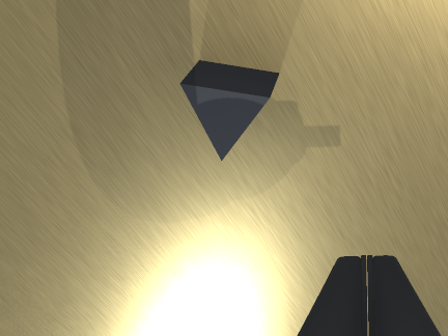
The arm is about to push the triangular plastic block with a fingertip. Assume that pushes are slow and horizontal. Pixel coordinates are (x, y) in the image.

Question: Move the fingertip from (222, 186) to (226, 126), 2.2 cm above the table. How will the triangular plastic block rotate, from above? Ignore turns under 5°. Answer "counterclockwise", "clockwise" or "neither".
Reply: neither
